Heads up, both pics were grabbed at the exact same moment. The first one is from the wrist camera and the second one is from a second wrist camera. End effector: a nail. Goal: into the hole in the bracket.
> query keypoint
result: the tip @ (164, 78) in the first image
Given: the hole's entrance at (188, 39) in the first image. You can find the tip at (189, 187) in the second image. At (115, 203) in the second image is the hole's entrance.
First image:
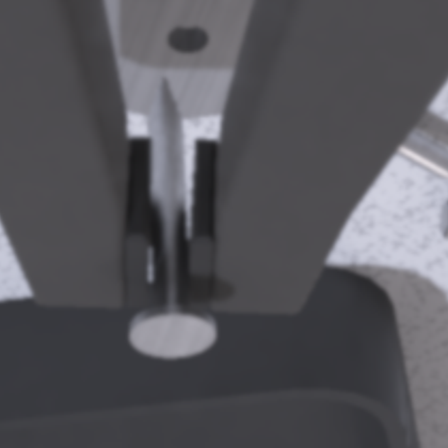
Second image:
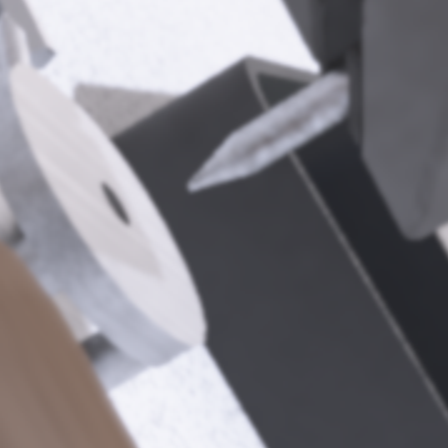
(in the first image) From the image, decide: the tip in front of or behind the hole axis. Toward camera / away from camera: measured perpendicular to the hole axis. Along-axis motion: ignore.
In front

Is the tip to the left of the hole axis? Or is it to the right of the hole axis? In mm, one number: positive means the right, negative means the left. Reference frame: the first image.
-2.4

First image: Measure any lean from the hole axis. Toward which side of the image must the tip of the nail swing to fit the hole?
Right

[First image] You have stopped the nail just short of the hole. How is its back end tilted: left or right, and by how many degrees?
Right, 1.7°

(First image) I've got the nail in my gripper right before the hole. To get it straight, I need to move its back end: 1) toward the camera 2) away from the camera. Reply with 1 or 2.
1

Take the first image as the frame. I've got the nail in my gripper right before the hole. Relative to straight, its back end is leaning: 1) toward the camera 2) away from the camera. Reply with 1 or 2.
2

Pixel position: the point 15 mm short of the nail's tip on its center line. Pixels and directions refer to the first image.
(168, 204)

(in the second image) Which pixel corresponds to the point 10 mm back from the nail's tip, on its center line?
(293, 122)

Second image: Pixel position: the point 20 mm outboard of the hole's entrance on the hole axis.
(322, 78)

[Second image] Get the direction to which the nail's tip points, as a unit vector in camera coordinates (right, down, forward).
[-0.85, 0.53, 0.06]

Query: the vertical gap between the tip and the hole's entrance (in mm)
6.3

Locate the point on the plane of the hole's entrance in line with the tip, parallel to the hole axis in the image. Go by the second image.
(124, 226)

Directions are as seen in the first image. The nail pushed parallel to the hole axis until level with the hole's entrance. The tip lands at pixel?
(164, 31)

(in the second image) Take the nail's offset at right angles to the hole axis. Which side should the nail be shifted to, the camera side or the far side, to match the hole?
The far side, 1.8 mm.
